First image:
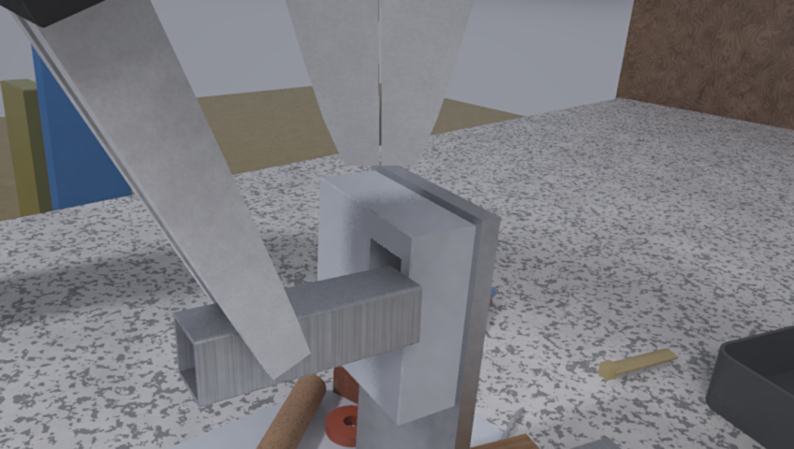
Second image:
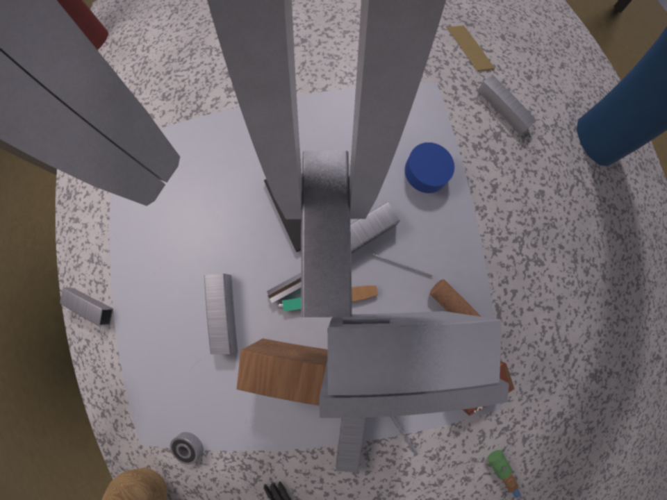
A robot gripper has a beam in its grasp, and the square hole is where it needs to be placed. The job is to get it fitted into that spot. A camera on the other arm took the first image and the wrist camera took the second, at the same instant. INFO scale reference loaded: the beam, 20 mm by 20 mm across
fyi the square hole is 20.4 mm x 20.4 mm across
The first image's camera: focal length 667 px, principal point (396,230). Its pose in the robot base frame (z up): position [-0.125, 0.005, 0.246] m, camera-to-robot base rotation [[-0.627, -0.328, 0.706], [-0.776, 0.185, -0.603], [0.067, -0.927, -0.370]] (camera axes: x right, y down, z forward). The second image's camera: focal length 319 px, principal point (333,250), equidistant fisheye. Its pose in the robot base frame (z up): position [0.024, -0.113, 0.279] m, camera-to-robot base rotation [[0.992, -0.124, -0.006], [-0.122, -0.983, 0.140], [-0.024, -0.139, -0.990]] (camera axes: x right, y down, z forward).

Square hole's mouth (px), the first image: (382,276)
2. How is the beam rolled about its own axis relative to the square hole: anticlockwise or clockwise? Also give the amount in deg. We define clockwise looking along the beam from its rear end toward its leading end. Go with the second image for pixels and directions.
3 degrees anticlockwise
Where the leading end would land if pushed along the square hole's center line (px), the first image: (409,301)
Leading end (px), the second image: (326,315)
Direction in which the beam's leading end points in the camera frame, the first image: [0.84, -0.16, 0.52]
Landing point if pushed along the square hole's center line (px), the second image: (326,321)
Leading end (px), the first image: (403,303)
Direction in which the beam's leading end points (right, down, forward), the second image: [0.01, 0.99, -0.15]
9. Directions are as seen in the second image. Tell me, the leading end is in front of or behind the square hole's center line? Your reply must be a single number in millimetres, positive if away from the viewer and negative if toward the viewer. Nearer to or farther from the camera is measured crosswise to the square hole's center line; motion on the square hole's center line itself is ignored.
+1
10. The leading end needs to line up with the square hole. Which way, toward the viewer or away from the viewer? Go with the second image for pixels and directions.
Toward
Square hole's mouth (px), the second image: (368,321)
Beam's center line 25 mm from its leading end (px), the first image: (334,321)
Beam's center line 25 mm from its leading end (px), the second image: (326,256)
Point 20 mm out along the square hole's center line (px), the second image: (368,273)
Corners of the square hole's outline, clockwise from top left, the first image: (368,238), (400,260), (395,315), (365,290)
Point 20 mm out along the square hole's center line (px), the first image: (329,287)
